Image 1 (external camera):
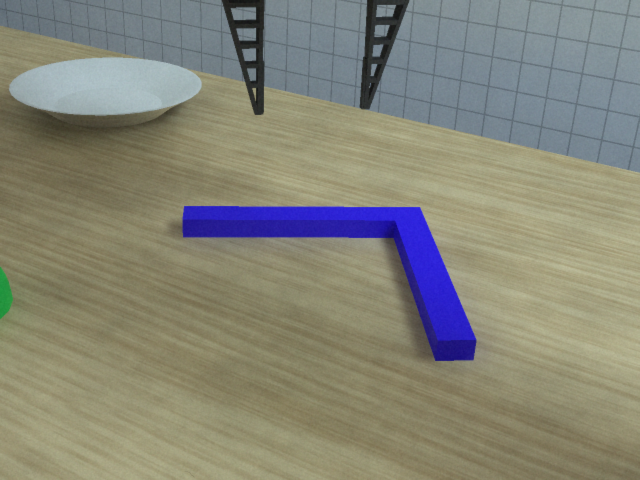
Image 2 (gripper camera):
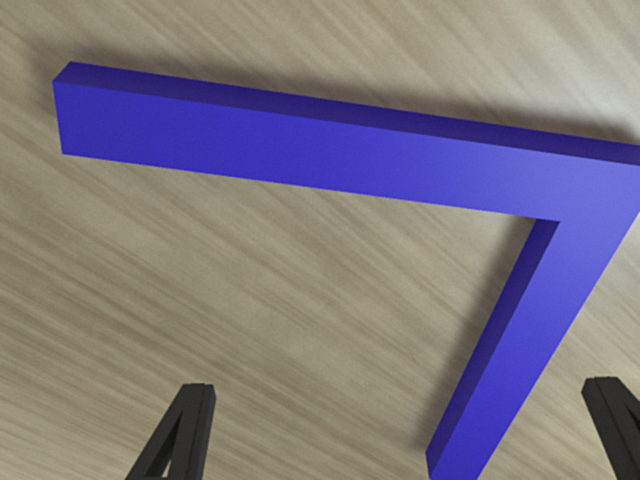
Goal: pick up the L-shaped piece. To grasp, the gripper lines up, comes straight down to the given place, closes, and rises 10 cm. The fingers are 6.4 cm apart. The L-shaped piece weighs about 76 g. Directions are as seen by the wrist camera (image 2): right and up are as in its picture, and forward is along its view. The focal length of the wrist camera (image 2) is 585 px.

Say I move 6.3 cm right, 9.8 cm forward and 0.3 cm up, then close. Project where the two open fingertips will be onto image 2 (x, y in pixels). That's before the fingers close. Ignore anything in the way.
(449, 306) and (638, 302)

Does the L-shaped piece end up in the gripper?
Yes.

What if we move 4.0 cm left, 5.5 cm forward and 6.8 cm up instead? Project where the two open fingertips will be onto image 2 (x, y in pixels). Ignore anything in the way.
(102, 86) and (338, 78)

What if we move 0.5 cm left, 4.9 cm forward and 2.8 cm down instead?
(228, 450) and (476, 446)

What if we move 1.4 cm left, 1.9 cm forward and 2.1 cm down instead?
(165, 467) and (473, 464)
